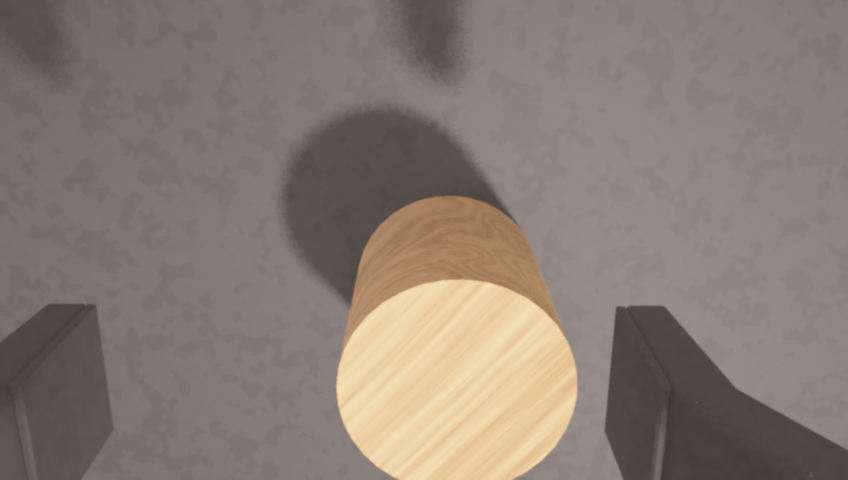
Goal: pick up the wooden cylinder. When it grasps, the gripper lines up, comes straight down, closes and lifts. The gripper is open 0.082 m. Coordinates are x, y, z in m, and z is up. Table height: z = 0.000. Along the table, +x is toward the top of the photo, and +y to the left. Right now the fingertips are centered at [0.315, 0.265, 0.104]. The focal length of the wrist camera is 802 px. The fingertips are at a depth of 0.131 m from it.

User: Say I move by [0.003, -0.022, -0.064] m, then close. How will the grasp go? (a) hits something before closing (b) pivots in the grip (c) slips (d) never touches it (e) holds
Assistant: c
